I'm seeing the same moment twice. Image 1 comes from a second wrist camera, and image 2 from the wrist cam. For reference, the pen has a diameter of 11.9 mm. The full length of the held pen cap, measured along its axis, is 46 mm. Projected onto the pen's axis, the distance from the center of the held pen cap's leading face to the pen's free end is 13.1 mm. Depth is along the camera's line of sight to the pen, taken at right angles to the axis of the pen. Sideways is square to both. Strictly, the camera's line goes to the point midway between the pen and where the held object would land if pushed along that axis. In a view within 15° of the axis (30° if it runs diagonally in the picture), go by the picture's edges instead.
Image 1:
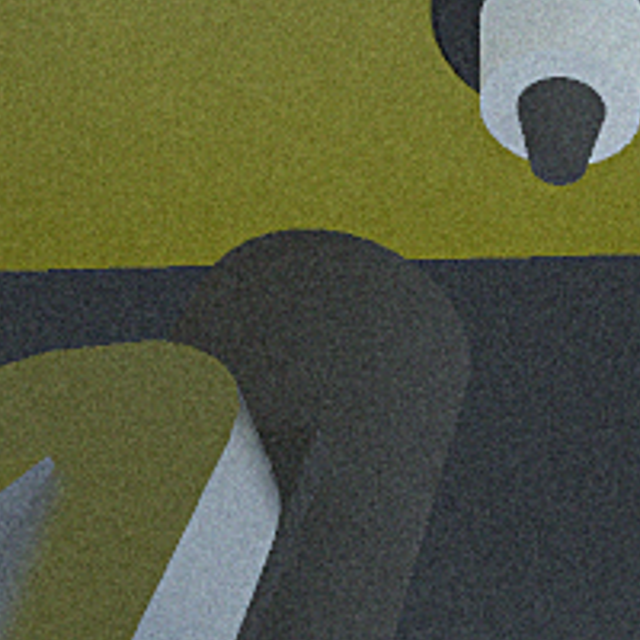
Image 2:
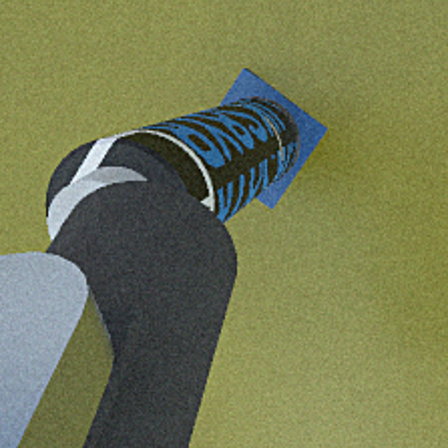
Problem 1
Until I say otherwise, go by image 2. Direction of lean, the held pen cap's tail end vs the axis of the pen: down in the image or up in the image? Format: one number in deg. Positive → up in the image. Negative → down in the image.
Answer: -18
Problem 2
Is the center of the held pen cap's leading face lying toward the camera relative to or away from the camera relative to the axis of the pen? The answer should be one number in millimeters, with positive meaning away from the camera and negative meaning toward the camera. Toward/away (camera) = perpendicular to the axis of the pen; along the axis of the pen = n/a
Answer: -11.8
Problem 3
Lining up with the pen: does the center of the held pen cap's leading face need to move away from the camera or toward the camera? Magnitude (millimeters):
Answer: Away, 11.8 mm
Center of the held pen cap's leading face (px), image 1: (332, 346)
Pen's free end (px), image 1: (558, 166)
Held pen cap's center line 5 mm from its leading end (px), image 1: (310, 395)
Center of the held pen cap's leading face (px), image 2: (151, 254)
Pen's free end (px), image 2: (74, 235)
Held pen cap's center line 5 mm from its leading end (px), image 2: (138, 285)
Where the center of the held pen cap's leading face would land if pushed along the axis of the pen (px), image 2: (190, 226)
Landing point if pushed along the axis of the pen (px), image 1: (359, 184)
